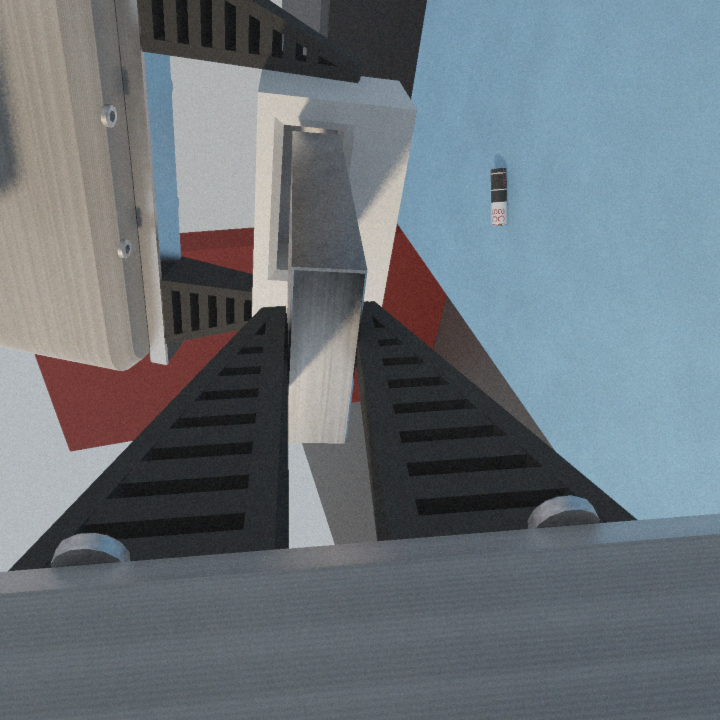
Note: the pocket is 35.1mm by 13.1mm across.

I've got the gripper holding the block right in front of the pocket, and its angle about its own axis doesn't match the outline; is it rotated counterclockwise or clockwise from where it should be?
It's rotated 2° counterclockwise from where it should be.
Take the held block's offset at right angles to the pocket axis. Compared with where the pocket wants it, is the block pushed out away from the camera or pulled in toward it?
Pulled in
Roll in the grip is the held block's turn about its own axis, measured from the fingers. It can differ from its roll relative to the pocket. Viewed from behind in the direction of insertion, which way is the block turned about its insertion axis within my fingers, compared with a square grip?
Clockwise
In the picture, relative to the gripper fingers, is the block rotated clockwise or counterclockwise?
It's rotated clockwise.
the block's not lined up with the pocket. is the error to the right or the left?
to the right
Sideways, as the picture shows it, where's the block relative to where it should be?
Too far right
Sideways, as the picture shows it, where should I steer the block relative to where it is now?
Further left
